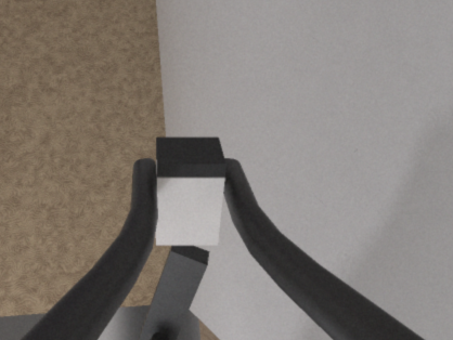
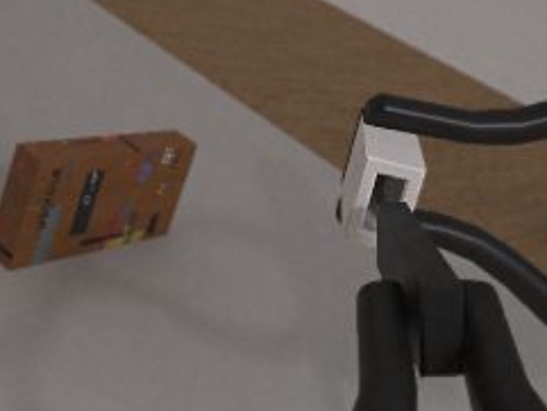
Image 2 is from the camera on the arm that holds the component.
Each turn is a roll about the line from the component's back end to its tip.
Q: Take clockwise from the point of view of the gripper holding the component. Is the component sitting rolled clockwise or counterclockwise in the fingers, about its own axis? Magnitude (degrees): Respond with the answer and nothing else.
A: Counterclockwise, 0.4°

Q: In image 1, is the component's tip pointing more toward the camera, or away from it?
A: Toward
